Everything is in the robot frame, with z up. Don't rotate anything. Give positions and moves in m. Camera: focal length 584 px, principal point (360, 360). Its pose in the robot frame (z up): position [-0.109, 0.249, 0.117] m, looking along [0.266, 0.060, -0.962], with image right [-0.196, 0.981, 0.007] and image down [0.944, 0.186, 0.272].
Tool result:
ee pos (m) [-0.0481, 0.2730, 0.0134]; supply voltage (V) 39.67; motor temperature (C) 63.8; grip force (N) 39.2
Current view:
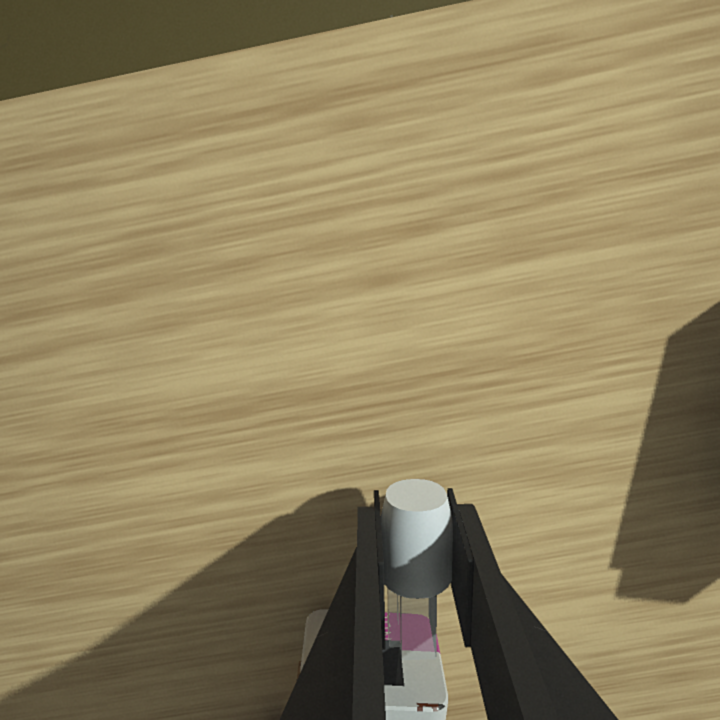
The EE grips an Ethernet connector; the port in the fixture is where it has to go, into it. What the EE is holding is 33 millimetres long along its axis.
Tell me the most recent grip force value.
39.2 N
